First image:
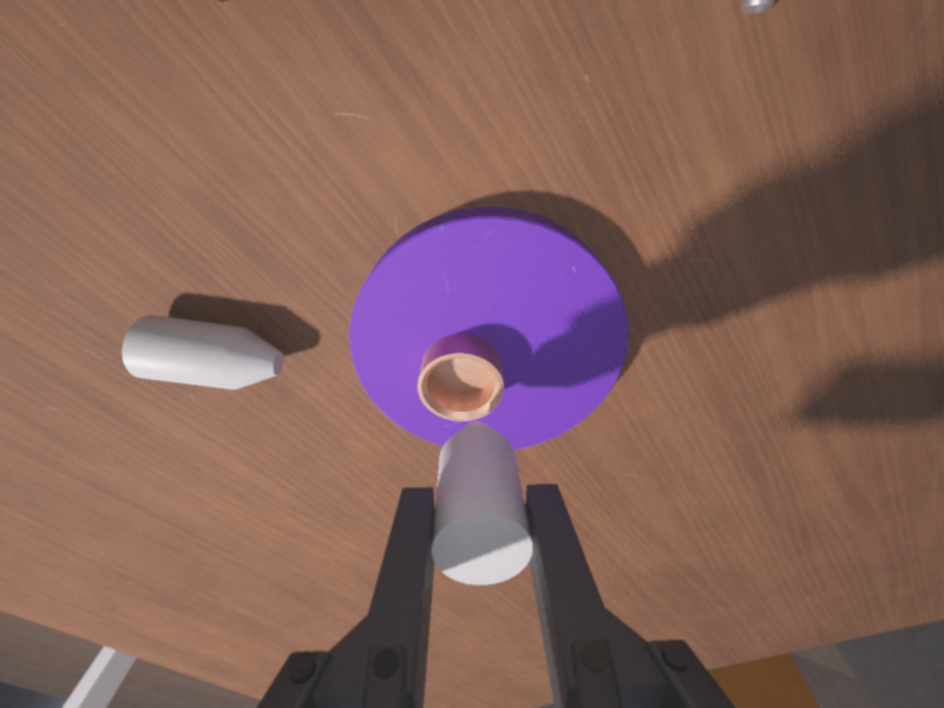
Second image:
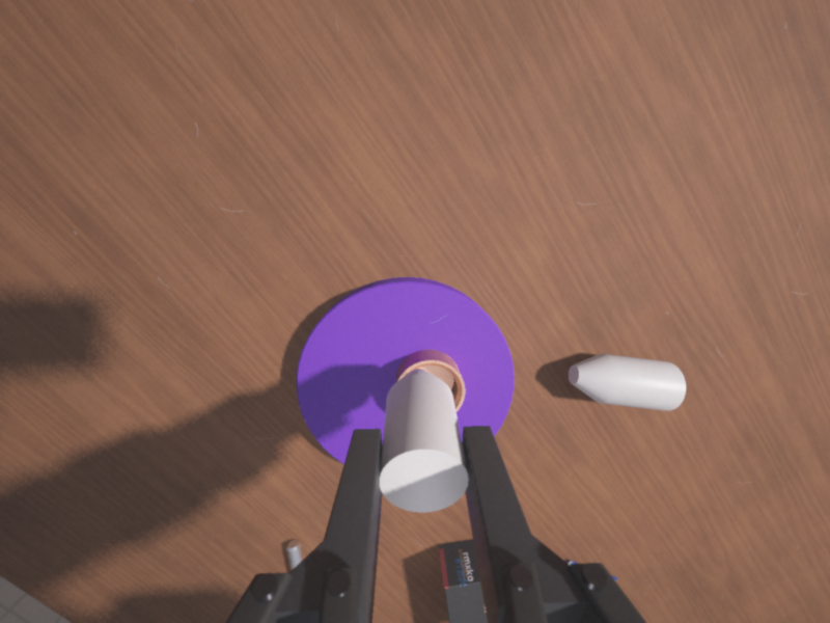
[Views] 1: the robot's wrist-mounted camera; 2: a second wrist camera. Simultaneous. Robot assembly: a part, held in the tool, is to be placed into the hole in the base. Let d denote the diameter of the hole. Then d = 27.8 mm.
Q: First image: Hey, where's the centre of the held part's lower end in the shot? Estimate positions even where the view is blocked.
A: [476, 432]
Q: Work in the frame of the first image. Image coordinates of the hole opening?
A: [460, 389]
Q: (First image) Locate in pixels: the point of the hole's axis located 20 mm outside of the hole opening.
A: [458, 424]
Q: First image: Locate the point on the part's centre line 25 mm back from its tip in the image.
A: [478, 476]
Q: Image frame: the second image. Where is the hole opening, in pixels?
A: [430, 393]
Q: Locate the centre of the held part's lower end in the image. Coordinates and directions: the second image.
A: [418, 378]
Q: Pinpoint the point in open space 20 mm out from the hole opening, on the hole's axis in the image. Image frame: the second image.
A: [434, 415]
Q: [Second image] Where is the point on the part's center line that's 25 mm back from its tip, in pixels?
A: [420, 416]
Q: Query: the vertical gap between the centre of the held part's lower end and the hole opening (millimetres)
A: 11
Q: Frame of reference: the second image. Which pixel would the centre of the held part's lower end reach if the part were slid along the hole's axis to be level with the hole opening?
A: [417, 368]
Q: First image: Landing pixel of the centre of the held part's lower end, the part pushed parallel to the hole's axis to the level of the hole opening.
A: [476, 414]
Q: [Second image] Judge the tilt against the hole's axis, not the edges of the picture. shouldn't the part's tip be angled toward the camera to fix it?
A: no
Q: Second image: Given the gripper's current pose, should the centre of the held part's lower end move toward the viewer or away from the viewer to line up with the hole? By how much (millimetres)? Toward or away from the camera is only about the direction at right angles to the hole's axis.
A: 14 mm away
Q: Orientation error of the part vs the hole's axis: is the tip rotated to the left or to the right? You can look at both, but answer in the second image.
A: Right
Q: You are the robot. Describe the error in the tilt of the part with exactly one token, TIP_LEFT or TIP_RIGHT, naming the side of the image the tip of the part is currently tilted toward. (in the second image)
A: TIP_RIGHT
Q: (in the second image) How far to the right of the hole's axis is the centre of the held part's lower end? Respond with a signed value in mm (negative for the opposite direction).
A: -4
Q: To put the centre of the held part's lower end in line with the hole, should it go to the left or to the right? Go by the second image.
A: Right
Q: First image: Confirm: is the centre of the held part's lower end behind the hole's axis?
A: Yes
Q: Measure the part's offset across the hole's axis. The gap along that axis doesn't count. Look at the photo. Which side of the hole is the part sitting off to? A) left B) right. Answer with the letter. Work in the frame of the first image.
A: B
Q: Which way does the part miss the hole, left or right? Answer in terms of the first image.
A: right
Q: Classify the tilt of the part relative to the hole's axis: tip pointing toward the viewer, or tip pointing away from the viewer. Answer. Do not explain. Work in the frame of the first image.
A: Away
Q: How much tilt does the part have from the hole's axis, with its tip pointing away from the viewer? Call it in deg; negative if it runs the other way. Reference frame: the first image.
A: 9
